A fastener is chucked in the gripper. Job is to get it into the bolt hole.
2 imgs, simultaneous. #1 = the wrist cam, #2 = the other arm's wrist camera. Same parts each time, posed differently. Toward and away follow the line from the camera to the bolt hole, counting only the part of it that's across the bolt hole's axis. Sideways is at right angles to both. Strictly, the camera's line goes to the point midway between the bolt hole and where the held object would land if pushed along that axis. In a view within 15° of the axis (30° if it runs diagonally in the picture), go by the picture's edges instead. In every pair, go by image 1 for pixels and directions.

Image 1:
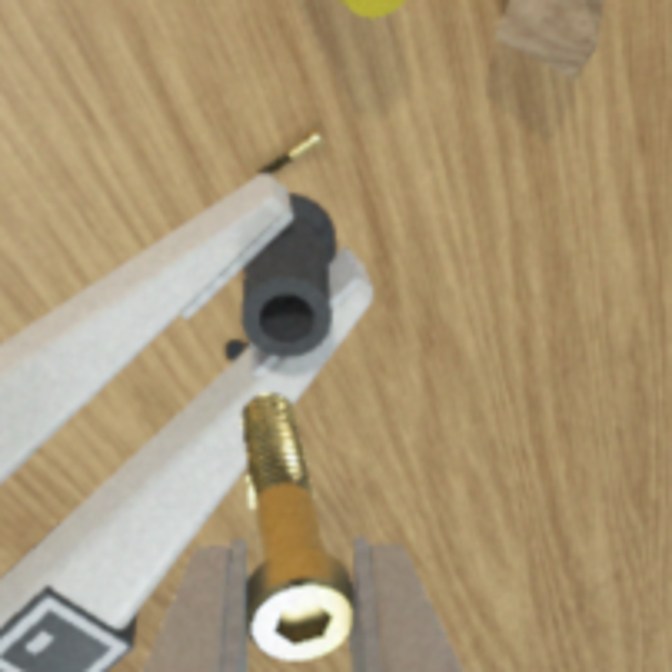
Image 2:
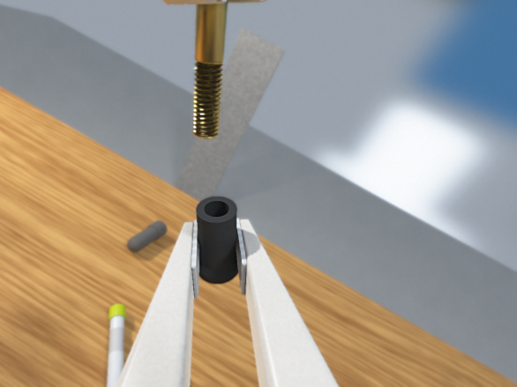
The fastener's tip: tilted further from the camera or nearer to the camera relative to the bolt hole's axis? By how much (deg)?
1° nearer

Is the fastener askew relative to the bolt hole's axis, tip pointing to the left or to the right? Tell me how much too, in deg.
6° left
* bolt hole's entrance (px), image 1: (286, 318)
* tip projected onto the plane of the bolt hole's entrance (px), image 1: (270, 312)

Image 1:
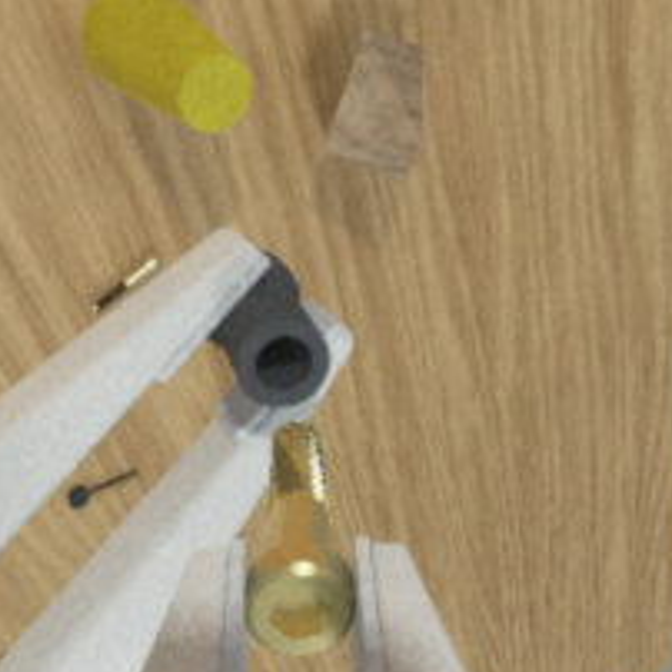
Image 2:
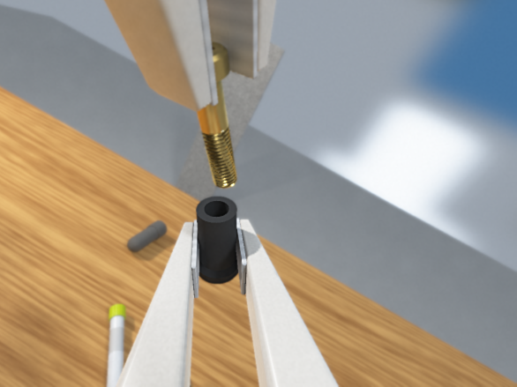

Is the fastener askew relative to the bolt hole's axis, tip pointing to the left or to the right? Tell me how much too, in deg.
12° right
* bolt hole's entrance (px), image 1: (283, 363)
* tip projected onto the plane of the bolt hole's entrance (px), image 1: (274, 398)

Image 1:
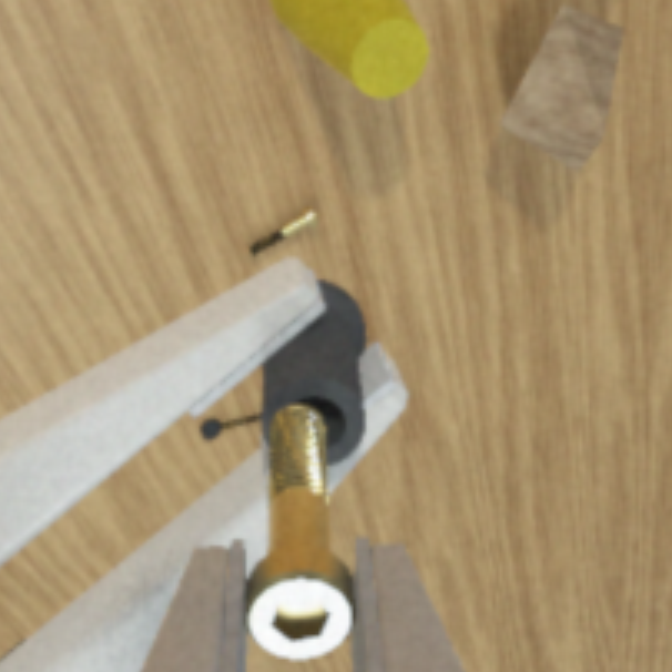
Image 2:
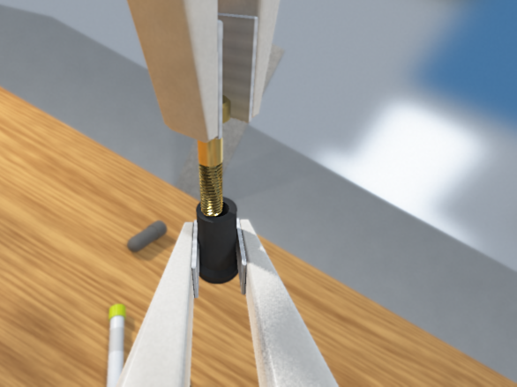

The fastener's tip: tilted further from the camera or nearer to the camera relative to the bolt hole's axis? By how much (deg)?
1° nearer

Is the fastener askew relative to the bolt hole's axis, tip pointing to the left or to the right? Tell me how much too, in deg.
0°
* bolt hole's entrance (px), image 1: (314, 424)
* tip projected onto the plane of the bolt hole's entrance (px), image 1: (296, 423)

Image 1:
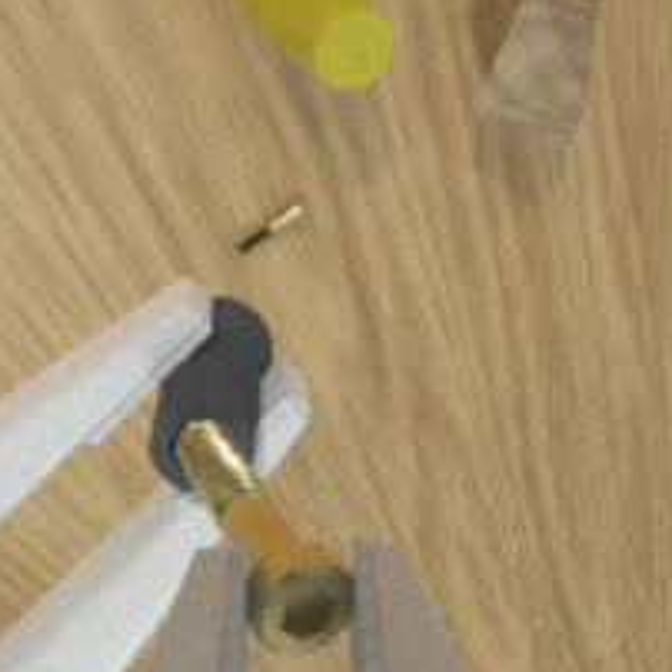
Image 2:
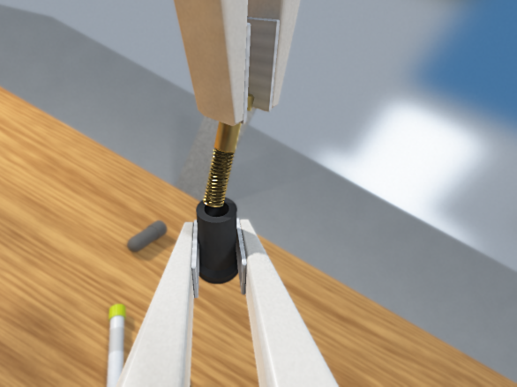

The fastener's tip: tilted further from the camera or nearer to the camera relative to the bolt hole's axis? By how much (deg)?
5° further

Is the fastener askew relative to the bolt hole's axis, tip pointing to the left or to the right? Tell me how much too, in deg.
20° left
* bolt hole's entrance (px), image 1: (202, 449)
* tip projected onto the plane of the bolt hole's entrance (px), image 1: (203, 438)

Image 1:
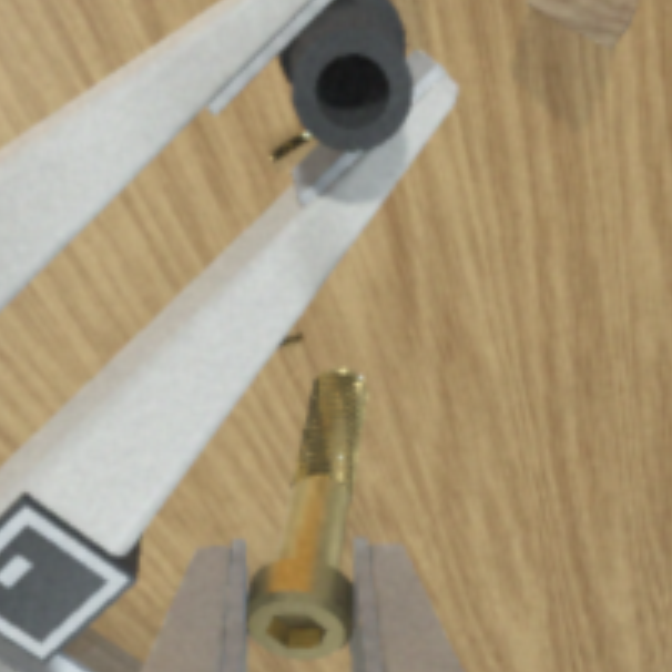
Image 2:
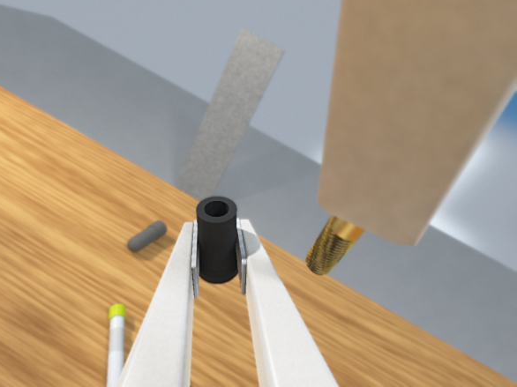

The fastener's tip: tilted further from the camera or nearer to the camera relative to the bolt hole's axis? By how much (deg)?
11° nearer

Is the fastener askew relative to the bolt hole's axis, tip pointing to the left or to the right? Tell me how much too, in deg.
11° right
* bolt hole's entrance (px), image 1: (352, 92)
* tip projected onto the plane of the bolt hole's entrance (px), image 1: (339, 380)

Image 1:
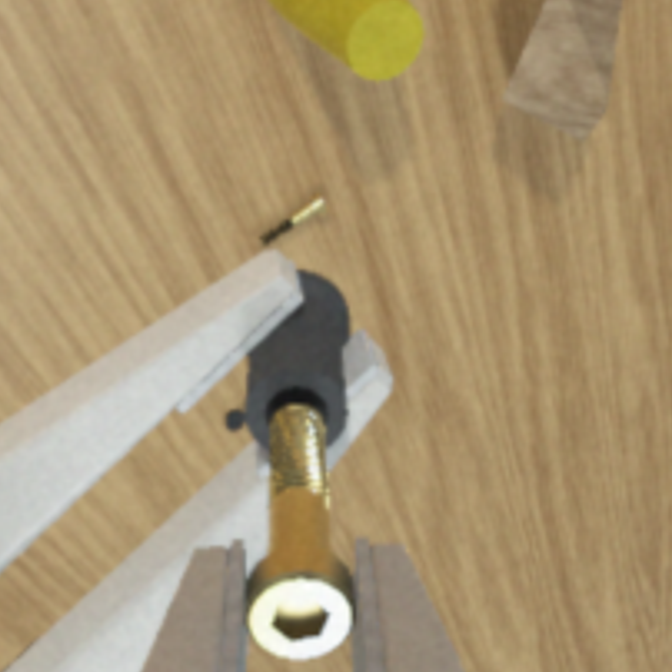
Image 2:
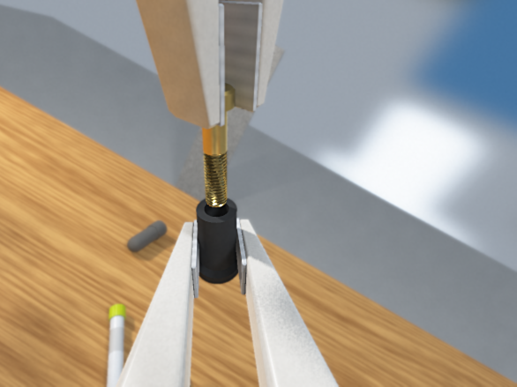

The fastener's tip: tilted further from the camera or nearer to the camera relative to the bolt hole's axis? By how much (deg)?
0°

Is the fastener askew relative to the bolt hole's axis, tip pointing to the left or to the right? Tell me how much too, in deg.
0°
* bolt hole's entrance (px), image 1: (296, 414)
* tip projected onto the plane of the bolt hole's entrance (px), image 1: (296, 414)
